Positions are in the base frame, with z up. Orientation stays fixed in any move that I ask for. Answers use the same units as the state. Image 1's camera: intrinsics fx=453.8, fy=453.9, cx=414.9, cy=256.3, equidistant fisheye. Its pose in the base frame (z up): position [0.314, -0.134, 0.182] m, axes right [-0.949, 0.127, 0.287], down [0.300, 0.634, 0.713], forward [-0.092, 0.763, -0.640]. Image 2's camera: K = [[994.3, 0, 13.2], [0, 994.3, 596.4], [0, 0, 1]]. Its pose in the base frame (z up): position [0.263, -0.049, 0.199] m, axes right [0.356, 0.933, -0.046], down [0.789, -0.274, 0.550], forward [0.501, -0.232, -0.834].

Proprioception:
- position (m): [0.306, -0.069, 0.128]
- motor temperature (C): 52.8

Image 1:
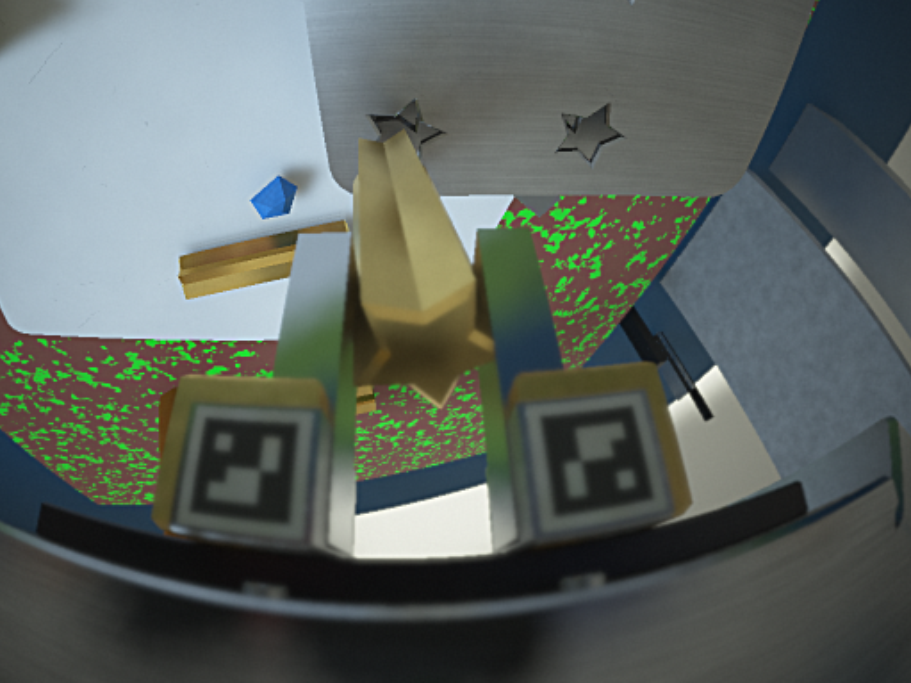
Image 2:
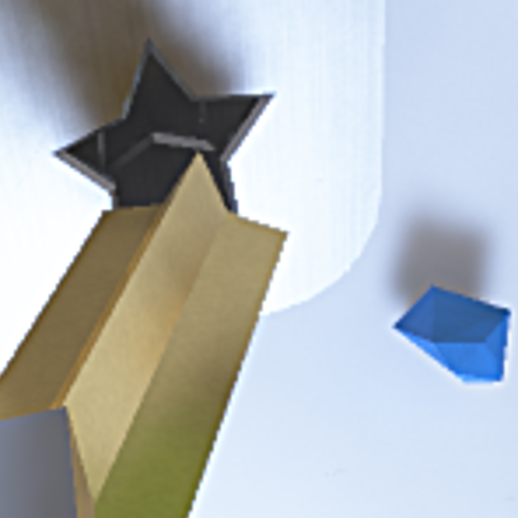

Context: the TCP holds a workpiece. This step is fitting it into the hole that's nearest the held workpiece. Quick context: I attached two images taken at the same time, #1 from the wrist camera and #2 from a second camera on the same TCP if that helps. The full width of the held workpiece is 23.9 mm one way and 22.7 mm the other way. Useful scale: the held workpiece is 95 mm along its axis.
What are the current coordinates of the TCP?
[0.306, -0.069, 0.128]
